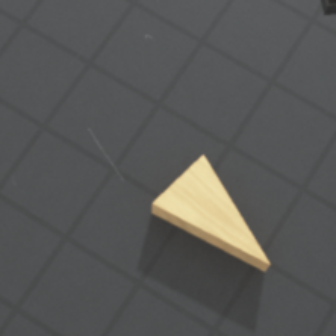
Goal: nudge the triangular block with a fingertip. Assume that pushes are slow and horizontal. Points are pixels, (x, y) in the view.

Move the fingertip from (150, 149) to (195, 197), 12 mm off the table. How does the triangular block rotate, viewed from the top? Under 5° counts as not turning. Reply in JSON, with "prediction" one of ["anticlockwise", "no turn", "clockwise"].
{"prediction": "no turn"}
